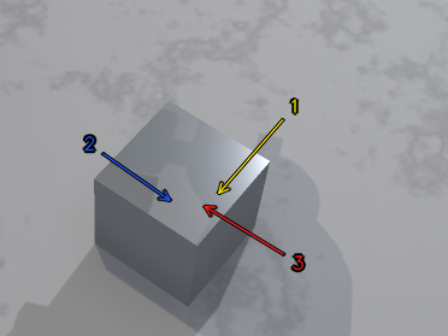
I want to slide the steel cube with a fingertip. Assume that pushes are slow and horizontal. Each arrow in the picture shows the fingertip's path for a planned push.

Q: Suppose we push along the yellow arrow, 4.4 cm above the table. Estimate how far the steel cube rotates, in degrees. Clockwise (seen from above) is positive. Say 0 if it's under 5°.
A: 33
